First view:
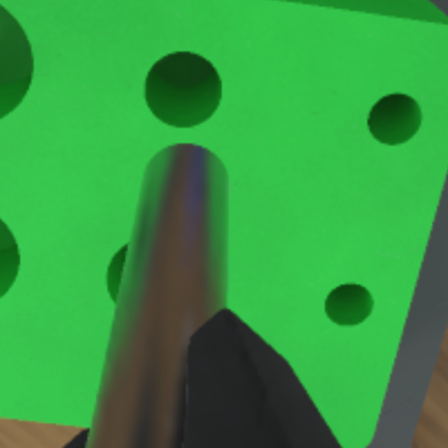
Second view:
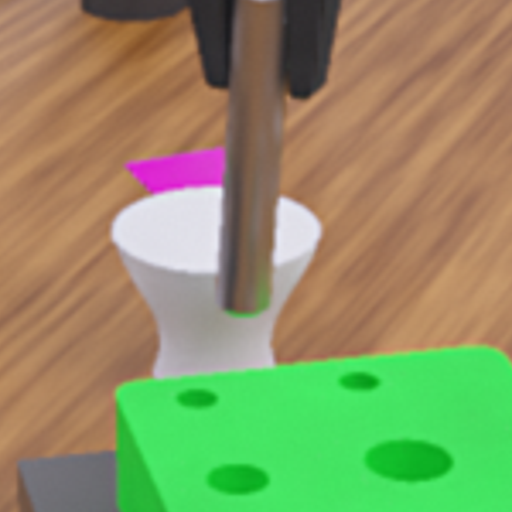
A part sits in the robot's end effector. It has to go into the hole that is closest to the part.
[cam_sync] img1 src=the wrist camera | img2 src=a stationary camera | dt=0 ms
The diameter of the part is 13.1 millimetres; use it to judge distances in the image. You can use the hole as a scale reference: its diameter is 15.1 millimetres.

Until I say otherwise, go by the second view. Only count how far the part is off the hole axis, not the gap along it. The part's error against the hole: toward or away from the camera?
Away
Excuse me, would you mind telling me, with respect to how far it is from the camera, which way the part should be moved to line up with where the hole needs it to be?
Nearer the camera
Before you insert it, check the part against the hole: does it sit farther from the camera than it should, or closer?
Farther
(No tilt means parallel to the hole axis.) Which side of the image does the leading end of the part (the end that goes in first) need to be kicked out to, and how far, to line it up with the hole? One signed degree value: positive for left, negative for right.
-3.1°
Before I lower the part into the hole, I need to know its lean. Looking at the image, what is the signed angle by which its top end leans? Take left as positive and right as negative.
-3.1°
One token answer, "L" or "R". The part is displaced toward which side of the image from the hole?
R
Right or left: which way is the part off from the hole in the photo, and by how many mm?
Right, 0.7 mm
